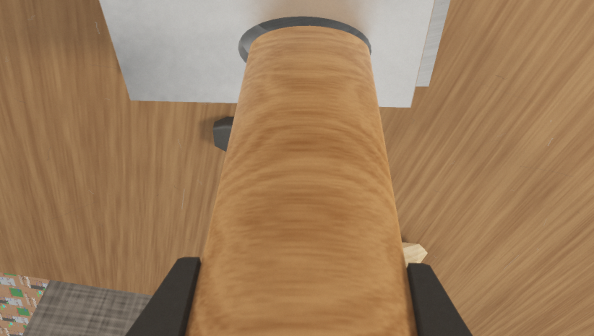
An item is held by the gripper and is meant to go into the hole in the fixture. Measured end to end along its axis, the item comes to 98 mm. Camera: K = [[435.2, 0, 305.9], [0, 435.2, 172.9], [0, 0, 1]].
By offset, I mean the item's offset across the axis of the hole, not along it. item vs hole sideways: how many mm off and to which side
1.4 mm, right
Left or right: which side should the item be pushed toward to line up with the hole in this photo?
left
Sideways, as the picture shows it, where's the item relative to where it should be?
Too far right
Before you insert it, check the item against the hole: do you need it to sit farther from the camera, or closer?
Farther
